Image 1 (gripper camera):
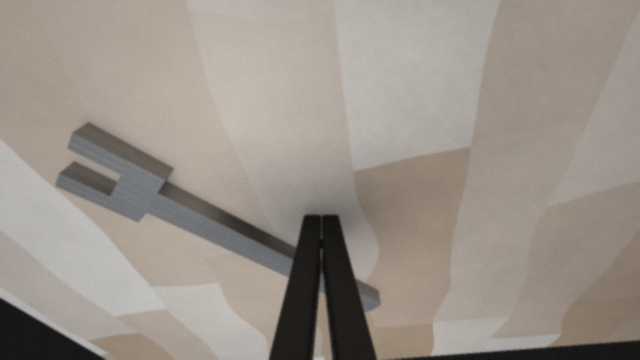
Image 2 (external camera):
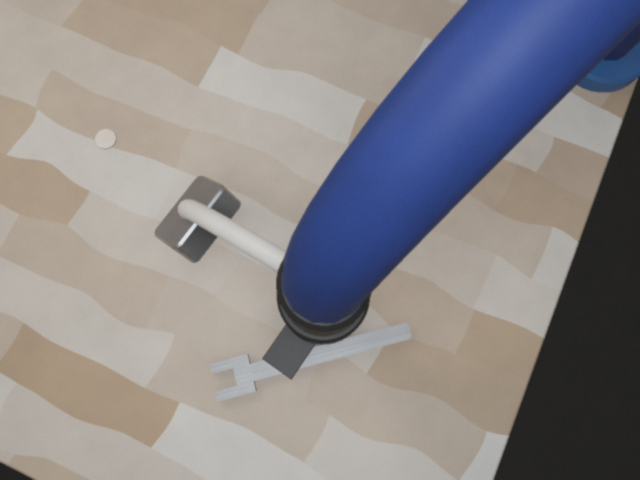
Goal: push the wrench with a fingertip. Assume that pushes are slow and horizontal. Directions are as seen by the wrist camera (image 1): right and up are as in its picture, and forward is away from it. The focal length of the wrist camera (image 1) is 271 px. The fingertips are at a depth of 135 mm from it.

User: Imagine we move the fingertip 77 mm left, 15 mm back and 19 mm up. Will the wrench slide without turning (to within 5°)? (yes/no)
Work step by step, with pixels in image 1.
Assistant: The push goes from (321, 229) to (148, 193).
In image 1, it goes mostly left.
The center of mass is at (245, 240).
The push's line passes above the center of mass.
Pushing left, above the center of mass, turns it counterclockwise.
Answer: no
